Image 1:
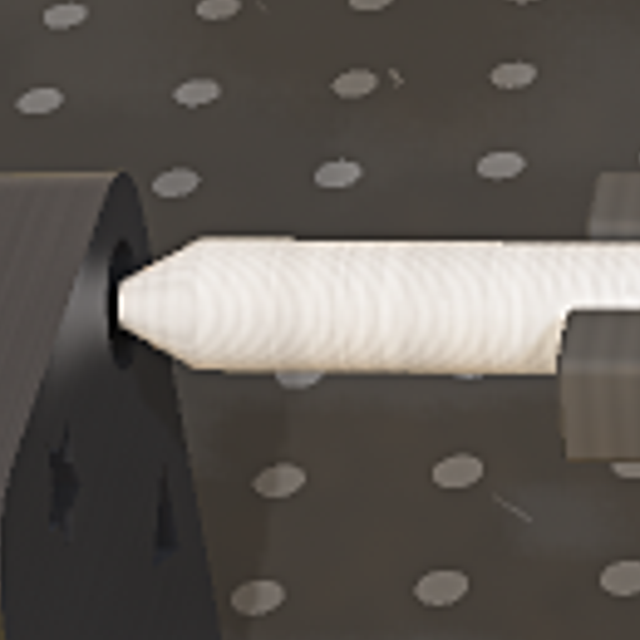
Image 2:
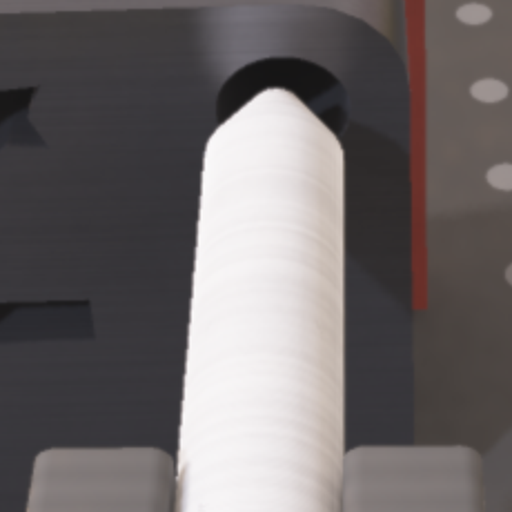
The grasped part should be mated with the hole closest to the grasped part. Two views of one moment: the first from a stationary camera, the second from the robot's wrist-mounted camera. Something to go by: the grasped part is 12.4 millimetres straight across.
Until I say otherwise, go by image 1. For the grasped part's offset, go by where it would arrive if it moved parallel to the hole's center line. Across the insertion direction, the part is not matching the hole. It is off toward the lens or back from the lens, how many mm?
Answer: Toward the lens, 1 mm.
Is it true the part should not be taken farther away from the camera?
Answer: No
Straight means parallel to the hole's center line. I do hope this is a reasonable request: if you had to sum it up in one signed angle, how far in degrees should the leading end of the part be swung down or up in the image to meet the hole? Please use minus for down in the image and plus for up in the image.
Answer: -2.1°
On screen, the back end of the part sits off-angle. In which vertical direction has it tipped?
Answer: Down
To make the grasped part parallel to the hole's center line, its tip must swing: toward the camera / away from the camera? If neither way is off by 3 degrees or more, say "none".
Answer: none
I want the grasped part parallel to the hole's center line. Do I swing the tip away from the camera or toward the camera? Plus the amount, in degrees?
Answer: 0.9 degrees away
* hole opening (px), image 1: (123, 304)
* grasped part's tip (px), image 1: (123, 303)
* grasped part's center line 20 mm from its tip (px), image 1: (333, 306)
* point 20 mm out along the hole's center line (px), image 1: (331, 299)
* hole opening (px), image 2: (283, 110)
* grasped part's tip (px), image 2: (276, 107)
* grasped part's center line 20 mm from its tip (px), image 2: (270, 262)
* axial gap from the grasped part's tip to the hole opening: 0 mm
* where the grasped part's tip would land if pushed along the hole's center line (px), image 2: (276, 106)
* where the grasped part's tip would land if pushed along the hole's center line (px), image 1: (121, 303)
